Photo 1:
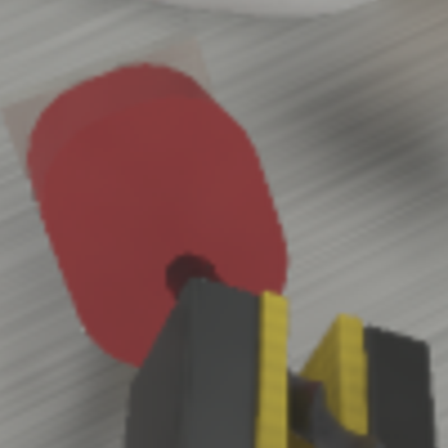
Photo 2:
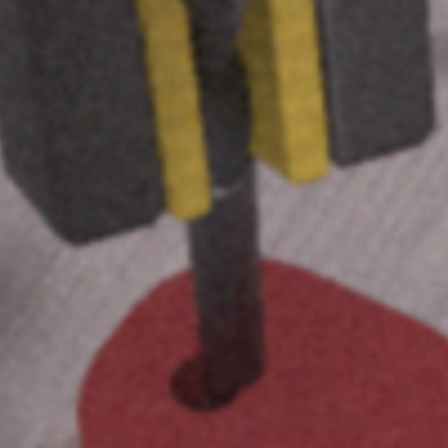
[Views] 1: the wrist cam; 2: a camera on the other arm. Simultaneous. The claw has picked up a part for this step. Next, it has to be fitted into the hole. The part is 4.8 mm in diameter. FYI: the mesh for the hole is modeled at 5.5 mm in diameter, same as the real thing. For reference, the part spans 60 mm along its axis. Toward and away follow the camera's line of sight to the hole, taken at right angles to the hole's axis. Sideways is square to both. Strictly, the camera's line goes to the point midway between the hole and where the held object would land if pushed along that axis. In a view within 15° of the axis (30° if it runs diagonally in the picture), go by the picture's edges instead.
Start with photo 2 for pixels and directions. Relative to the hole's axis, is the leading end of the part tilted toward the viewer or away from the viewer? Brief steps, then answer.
If it were straight, the part would be seen about 33° from end-on
It's seen about 29° from end-on
Its back end leans 33 - 29 = 4° toward the viewer, so its leading end points away from the viewer
Final answer: Away

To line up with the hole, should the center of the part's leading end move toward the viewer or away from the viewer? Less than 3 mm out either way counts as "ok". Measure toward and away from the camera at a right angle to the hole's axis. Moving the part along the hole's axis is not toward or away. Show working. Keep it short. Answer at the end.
Photo 2: leading end at (233, 367), hole at (206, 382)
Photo 1: leading end at (184, 273), hole at (191, 279)
Let g be the gap along the axis, d the offset away from photo 2's camera, and s the offset to the right in photo 2
s ≈ 2.1 mm
In photo 2 it looks 1.1 mm out along the axis: 0.53 g + 0.85 d - 0.01 s = 1.1
In photo 1 it looks -0.3 mm across the axis (right is positive): -0.92 d - 0.38 s = -0.3
Solving: g = 3.0 mm, d = -0.5 mm
Final answer: ok

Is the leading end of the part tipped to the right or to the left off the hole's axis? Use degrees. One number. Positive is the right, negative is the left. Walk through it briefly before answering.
Leading end at (233, 367)
30 mm back along its center line: (214, 131)
If it were straight, that would be at (242, 101)
The difference has a component of 27.6 px to the left
At about 17.0 px/mm, that's 27.6 / 17.0 = 1.6 mm
Its back end leans asin(1.6 / 30) = 3° that way, so its leading end points to the right
Final answer: 3
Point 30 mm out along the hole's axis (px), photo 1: (253, 386)
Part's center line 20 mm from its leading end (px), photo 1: (241, 334)
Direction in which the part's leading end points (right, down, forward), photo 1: [-0.33, -0.15, 0.93]
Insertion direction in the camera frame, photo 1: [-0.25, -0.17, 0.95]
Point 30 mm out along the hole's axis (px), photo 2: (207, 127)
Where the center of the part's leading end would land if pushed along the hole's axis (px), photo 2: (233, 387)
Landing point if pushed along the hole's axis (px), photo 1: (180, 265)

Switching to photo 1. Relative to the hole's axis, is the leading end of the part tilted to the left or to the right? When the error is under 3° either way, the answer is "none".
Left

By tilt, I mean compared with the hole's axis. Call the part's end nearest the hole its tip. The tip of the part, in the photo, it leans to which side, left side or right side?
left
